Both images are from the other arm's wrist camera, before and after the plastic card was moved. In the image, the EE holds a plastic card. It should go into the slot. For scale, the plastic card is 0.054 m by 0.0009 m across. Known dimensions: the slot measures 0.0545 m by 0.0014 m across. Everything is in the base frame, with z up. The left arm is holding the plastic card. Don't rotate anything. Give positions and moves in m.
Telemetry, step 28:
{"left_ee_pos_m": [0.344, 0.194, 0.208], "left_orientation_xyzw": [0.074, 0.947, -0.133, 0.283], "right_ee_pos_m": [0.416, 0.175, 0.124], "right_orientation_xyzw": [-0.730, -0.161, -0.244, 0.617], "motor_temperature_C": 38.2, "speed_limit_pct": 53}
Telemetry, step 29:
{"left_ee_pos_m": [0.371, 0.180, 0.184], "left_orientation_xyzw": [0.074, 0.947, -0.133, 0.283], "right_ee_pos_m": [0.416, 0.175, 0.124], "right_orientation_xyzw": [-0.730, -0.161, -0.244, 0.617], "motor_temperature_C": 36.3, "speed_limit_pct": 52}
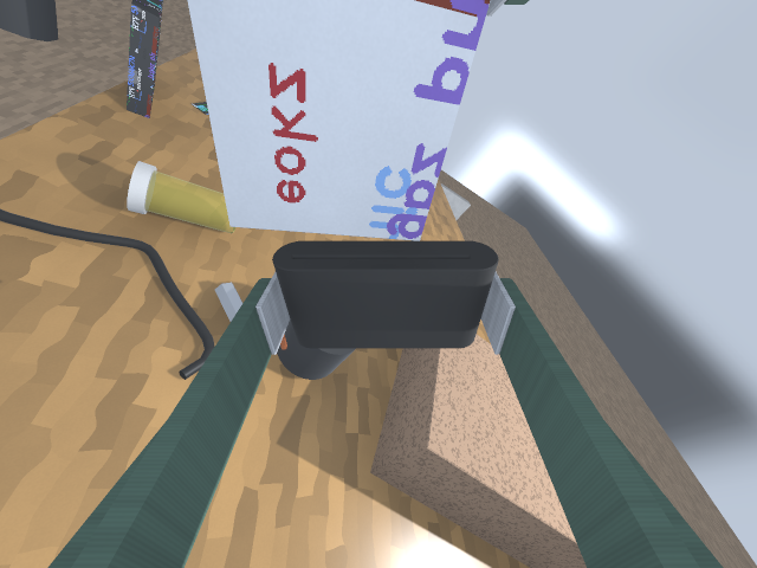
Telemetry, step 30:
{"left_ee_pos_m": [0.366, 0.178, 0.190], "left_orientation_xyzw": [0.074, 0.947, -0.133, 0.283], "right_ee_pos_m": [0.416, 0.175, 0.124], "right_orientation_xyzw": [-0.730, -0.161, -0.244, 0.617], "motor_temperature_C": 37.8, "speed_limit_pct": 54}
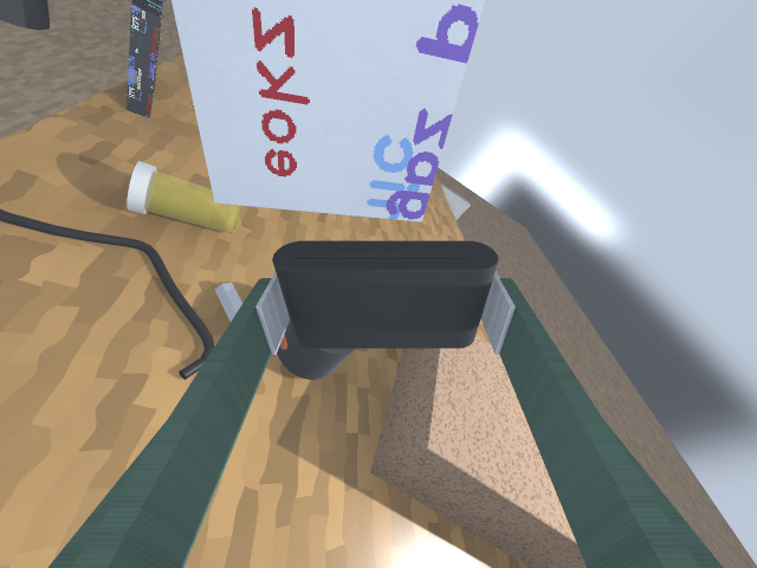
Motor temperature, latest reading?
37.8 C
